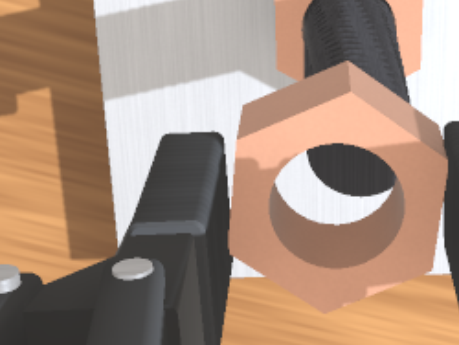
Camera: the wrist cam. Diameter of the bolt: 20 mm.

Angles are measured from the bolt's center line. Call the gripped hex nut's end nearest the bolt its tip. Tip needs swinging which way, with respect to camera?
Toward the camera.
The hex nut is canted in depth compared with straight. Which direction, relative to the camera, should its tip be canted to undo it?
Toward the camera
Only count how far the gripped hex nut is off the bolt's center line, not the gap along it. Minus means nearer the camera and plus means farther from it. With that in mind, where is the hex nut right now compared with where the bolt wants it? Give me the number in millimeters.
-0.6 mm
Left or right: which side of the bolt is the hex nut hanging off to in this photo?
left
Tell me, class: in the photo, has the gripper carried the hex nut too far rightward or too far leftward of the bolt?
It has carried it too far leftward.
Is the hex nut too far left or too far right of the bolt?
left
